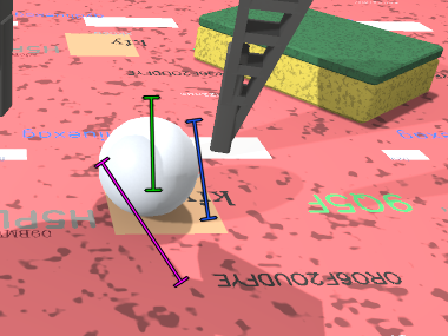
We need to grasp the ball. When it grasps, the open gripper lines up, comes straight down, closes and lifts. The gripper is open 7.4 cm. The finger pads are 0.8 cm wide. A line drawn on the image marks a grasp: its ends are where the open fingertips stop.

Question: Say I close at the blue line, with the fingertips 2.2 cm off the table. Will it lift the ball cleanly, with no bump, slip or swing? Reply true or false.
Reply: false
